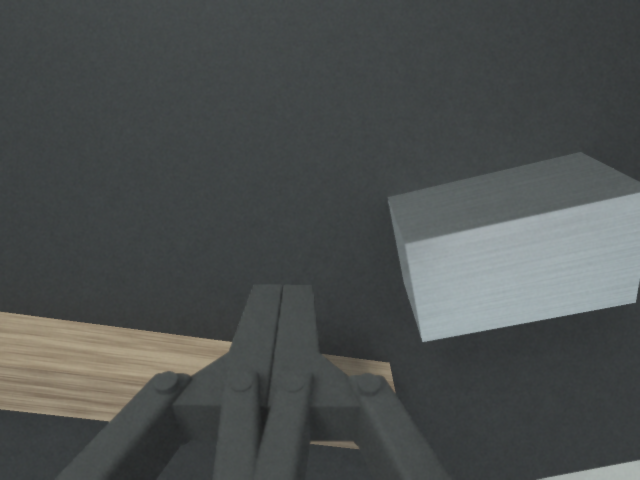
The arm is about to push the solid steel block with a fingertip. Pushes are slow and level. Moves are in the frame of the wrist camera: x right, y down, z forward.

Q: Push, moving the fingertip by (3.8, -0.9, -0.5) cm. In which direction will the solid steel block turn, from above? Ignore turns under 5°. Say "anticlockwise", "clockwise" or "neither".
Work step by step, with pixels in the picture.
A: The push goes from (283, 300) to (419, 270).
In the picture, it goes mostly right.
The center of mass is at (502, 246). Projected to the push's height, it's at (509, 255).
The push's line passes through the center of mass.
Pushing right, through the center of mass, slides it with almost no turn.
Answer: neither

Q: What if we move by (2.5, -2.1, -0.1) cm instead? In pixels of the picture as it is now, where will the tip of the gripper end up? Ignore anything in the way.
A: (370, 228)

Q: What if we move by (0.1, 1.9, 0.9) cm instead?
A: (288, 357)

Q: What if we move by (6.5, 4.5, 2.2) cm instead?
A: (478, 421)

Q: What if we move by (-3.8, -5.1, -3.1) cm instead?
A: (86, 79)

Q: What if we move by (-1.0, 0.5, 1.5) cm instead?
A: (256, 309)
